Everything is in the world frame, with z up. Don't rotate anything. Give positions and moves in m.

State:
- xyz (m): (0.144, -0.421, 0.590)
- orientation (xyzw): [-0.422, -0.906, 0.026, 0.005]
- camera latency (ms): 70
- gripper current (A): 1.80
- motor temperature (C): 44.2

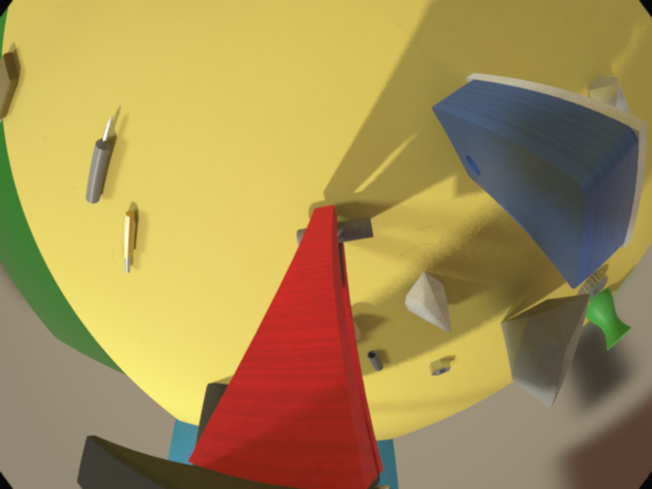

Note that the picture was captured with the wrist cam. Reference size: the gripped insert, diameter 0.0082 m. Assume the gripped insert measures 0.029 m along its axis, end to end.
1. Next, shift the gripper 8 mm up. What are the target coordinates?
(0.144, -0.421, 0.598)
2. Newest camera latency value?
70 ms
